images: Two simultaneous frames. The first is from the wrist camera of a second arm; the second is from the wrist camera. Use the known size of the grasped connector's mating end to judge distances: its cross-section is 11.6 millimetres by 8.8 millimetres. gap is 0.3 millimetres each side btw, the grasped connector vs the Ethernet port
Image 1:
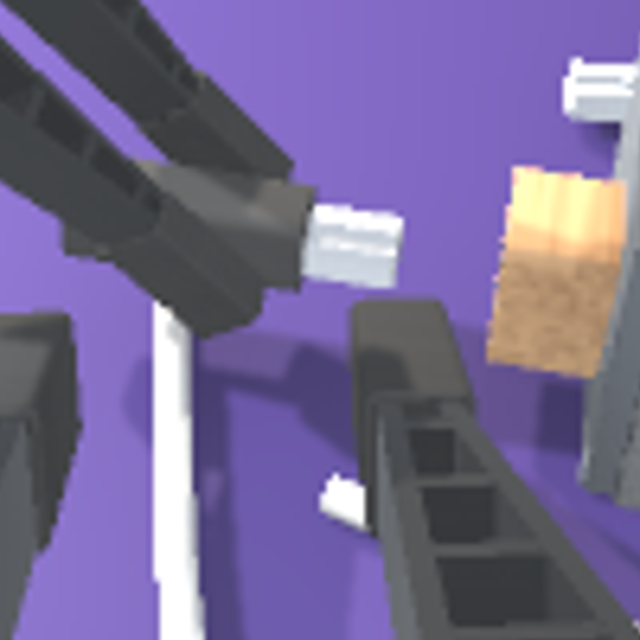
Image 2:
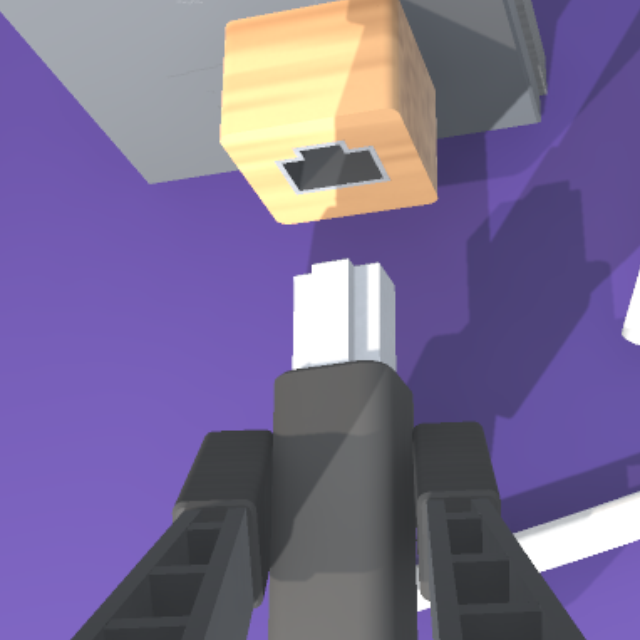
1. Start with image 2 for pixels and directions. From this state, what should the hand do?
Turn the grasped connector 2° clockwise, as seen from its back end. Shift the grasped connector 1.7 mm left and 0.5 mm away from the camera. Then push it straight in.
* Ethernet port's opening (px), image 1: (501, 263)
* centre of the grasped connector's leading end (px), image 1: (398, 253)
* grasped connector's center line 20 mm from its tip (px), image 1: (279, 234)
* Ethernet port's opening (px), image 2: (333, 170)
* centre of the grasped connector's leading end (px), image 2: (345, 279)
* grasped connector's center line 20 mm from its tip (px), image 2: (344, 421)
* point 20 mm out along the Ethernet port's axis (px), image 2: (331, 303)
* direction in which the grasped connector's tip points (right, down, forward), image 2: [-0.02, -0.94, 0.35]
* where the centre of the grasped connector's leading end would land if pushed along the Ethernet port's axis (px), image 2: (345, 169)
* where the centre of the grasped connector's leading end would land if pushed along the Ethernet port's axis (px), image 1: (500, 270)
